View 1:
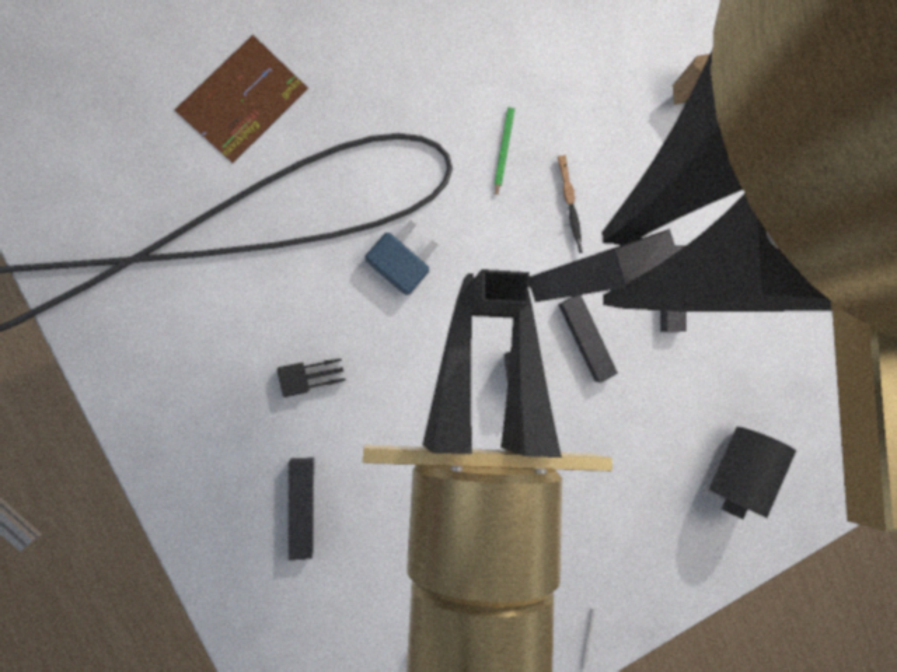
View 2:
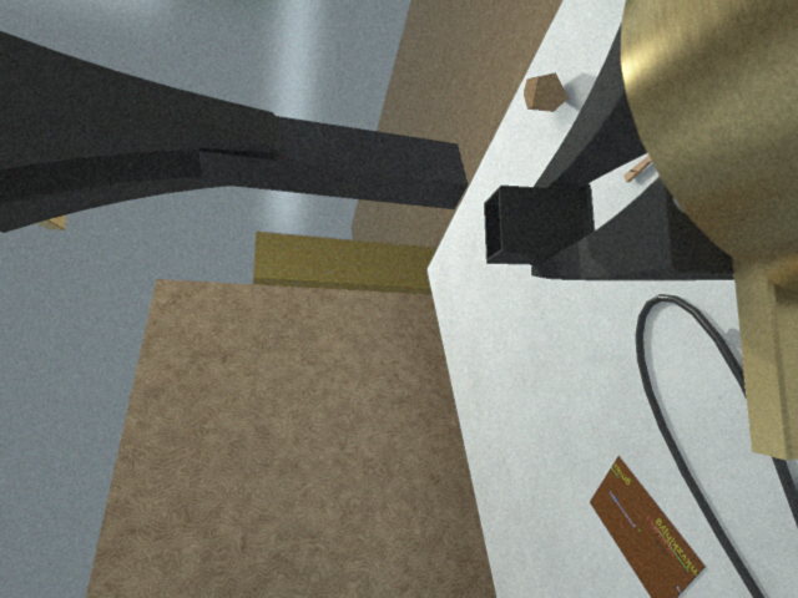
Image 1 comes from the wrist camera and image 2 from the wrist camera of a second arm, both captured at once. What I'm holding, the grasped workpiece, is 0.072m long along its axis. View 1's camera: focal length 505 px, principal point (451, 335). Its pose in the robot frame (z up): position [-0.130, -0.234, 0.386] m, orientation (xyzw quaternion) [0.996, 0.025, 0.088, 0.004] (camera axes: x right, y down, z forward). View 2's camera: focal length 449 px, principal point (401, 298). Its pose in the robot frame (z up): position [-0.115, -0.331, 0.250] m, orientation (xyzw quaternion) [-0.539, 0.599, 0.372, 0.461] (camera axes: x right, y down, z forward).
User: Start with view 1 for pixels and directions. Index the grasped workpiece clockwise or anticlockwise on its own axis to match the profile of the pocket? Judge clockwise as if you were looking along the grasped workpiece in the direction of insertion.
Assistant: Clockwise
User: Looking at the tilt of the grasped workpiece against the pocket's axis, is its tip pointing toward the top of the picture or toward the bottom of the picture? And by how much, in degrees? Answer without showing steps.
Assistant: 7.3° up
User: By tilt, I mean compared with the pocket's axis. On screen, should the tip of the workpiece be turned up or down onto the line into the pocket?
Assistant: down
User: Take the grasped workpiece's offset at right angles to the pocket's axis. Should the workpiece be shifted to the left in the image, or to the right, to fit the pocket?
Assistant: It should be shifted to the left.
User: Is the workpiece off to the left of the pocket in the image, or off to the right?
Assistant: It's off to the right.
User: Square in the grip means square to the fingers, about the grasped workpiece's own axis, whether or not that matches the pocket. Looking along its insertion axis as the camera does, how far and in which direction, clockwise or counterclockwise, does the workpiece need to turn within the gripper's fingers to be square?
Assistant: It needs to turn 21.8° clockwise in the fingers.
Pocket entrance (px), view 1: (505, 286)
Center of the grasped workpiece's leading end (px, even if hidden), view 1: (549, 283)
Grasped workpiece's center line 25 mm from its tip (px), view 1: (575, 276)
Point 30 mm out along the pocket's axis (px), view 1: (528, 268)
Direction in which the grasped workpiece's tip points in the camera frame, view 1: [-0.16, -0.01, 0.99]
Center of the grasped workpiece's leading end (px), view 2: (457, 176)
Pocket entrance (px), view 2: (492, 225)
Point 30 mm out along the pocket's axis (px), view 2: (395, 221)
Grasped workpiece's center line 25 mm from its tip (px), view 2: (378, 166)
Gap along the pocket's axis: 1.07 cm
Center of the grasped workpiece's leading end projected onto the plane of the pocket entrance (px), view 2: (490, 179)
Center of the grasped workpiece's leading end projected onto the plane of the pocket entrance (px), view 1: (540, 288)
